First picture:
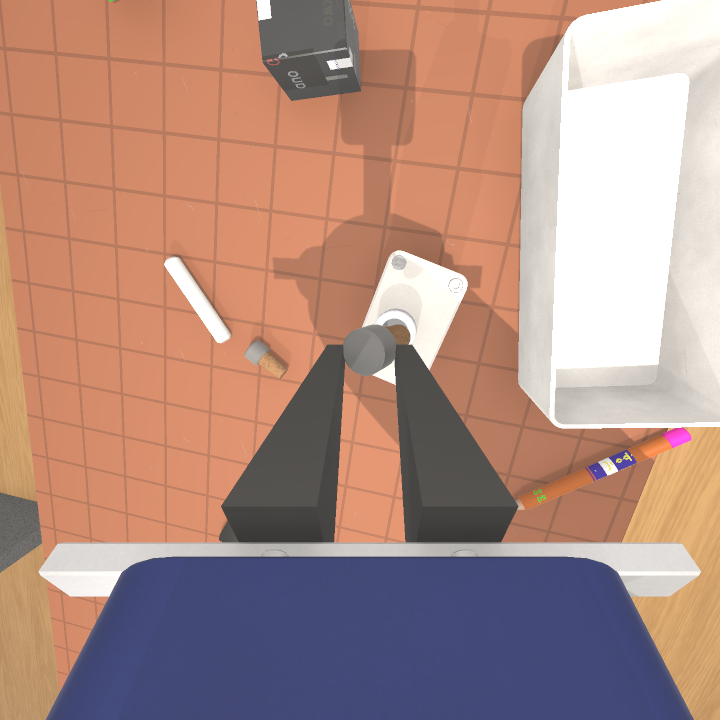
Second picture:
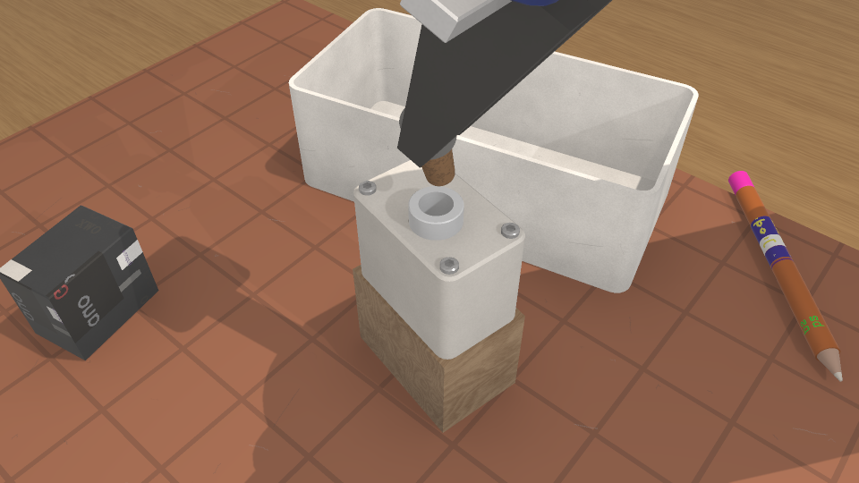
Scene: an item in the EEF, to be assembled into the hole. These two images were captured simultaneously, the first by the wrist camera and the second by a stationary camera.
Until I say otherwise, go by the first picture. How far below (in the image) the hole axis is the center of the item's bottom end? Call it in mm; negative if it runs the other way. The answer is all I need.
-0.1
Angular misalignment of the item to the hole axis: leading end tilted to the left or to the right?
Right
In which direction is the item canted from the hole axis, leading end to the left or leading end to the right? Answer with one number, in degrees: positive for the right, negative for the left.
19
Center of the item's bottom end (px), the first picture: (399, 336)
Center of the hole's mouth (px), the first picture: (394, 332)
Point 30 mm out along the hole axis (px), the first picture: (388, 344)
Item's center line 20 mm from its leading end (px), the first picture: (378, 345)
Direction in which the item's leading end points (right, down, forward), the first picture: [0.46, -0.24, 0.85]
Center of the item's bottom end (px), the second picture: (440, 173)
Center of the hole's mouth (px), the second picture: (436, 203)
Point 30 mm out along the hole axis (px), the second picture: (436, 136)
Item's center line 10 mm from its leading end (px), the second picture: (436, 157)
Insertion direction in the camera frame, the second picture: [0.00, 0.70, 0.72]
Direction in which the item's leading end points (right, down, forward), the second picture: [0.16, 0.45, 0.88]
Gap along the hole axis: 12.0 mm
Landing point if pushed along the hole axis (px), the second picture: (440, 198)
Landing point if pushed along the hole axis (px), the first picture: (400, 332)
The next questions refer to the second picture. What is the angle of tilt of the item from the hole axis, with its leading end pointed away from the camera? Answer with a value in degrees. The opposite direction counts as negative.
17
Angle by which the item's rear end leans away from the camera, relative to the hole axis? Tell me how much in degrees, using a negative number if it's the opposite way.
-17
